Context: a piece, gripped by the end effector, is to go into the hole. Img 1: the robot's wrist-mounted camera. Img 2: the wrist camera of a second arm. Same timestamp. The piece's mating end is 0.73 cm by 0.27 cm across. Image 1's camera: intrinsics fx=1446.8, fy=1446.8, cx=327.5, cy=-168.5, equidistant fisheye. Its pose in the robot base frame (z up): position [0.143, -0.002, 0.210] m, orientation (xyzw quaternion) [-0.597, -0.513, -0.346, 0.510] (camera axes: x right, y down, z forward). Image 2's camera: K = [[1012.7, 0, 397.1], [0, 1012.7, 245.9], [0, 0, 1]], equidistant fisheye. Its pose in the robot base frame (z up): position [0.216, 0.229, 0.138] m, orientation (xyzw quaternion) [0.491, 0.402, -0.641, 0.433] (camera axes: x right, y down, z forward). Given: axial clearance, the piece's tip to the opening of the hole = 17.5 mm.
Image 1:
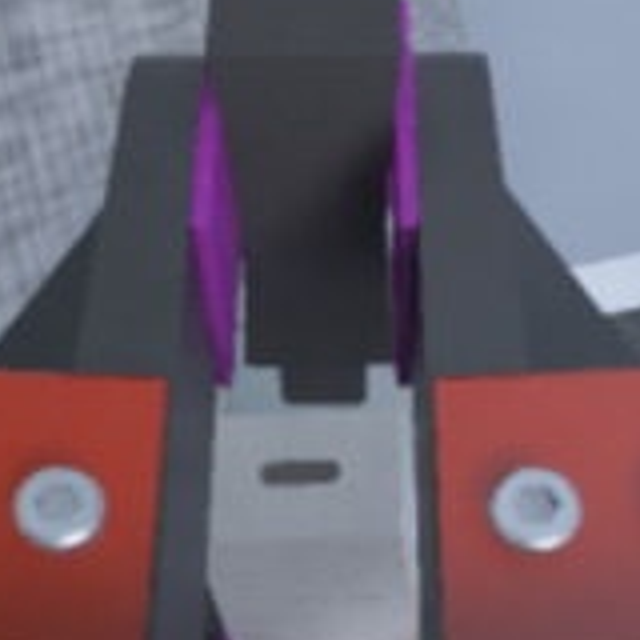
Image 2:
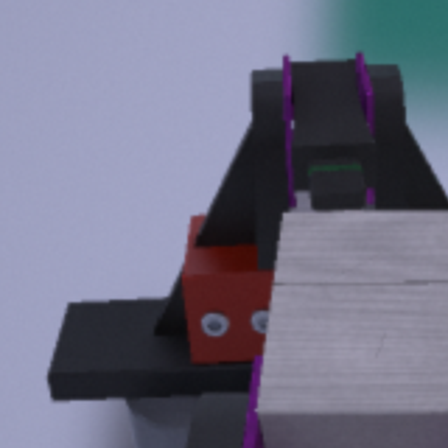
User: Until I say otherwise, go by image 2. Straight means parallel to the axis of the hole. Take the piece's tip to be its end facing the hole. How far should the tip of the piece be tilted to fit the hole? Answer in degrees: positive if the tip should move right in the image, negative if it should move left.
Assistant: -5.8°
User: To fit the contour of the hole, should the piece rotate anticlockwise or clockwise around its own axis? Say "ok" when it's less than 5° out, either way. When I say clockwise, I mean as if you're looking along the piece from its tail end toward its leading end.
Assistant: ok
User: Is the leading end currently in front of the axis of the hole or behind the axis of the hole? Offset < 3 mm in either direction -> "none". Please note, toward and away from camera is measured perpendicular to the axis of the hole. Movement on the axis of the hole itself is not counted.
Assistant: behind
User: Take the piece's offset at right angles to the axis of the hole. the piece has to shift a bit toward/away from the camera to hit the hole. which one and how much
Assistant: toward, 4.8 mm
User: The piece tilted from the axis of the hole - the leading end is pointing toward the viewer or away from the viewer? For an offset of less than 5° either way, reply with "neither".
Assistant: toward
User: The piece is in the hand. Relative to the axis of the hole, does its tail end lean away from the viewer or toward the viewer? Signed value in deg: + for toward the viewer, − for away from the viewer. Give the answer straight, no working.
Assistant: -10.3
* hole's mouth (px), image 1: [299, 472]
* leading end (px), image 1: [324, 393]
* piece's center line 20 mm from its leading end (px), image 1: [317, 261]
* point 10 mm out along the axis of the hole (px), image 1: [283, 409]
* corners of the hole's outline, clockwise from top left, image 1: [261, 461], [340, 458], [339, 483], [258, 486]
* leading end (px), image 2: [339, 202]
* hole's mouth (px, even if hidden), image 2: [374, 263]
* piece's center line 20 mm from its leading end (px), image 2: [330, 140]
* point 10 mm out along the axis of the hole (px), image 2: [375, 209]
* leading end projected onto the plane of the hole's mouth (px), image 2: [332, 293]
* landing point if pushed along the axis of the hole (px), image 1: [349, 508]
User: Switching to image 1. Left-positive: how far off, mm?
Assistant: -3.8 mm
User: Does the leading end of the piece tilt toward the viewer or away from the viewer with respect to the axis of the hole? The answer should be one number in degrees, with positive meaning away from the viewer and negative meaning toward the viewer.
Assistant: 11.0
